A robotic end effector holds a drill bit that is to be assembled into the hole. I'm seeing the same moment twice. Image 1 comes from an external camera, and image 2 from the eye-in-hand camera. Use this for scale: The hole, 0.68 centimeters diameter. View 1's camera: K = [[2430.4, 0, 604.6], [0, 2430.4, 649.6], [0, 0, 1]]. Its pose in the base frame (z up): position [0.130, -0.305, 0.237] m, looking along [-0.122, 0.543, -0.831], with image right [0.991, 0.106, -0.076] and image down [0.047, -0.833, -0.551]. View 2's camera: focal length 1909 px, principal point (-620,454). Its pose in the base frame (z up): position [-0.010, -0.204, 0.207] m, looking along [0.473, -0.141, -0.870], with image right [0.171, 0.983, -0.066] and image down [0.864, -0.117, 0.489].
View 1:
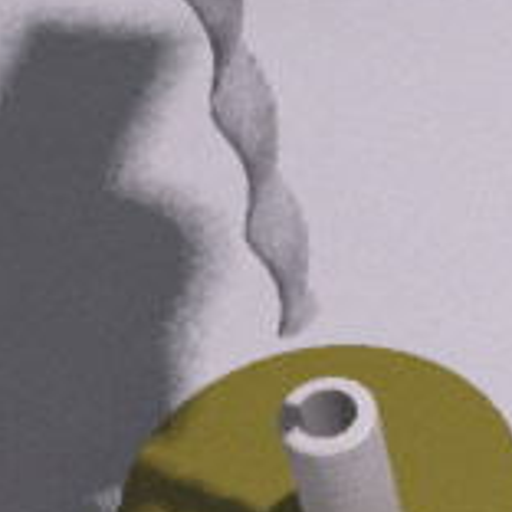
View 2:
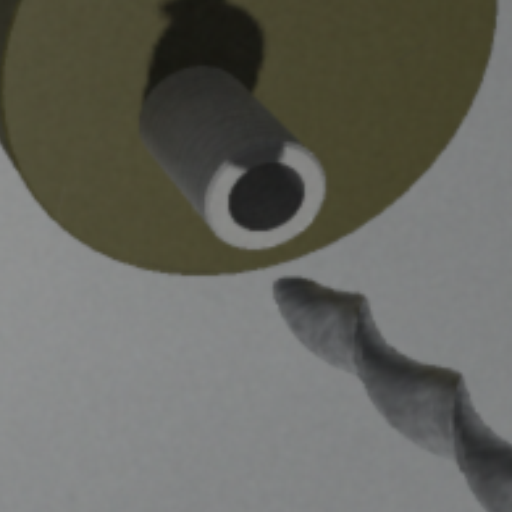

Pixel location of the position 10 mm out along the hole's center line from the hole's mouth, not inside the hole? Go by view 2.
(304,239)

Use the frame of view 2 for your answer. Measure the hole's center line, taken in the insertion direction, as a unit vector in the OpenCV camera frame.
[0.07, -0.49, 0.87]

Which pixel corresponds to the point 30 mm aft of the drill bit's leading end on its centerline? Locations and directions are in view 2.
(489,454)

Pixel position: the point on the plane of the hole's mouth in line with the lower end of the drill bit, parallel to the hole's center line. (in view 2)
(233,211)

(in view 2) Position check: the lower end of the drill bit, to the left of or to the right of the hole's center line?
left

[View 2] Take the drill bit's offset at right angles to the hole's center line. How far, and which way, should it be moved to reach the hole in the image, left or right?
3 mm right

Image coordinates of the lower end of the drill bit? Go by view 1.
(299,319)

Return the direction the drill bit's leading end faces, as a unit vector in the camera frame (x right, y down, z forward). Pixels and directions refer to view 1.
[0.10, 0.62, 0.78]

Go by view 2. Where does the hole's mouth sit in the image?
(266,197)

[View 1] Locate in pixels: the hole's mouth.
(326,413)

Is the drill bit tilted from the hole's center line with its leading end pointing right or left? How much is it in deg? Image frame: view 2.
left, 4.2°

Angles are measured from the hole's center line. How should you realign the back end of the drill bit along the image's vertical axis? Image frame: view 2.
Tilt it down

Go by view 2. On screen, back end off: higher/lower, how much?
Higher, 2.4°

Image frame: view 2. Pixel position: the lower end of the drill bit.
(303,294)

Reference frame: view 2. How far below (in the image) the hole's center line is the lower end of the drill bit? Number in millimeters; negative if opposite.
1

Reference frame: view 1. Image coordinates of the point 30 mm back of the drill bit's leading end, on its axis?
(235,80)

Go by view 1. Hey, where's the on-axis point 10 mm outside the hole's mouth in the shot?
(309,352)

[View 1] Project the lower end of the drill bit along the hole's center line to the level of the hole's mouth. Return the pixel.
(330,435)

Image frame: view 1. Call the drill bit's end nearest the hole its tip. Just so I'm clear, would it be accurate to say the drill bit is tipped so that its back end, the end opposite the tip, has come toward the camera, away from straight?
No

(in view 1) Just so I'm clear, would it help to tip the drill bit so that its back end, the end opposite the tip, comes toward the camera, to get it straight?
Yes
